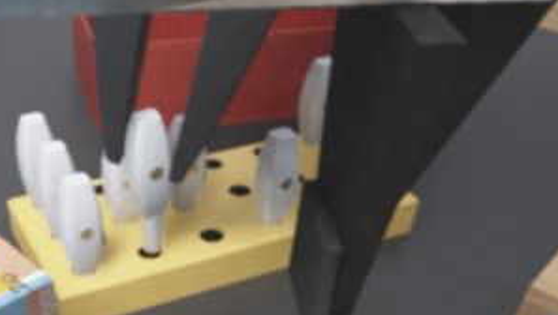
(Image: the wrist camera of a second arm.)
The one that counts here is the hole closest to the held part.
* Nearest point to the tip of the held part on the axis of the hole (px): x=149, y=245
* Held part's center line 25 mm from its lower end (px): x=150, y=194
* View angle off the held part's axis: 51 deg

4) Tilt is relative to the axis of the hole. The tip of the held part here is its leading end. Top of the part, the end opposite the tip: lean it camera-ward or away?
Away
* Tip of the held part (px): x=153, y=246
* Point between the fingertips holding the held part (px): x=147, y=165

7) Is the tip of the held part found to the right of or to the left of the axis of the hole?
Right
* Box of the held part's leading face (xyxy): [143, 239, 163, 252]
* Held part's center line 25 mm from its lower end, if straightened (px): x=153, y=191
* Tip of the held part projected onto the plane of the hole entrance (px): x=153, y=253
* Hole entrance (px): x=149, y=252

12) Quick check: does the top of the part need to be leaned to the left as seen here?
No.
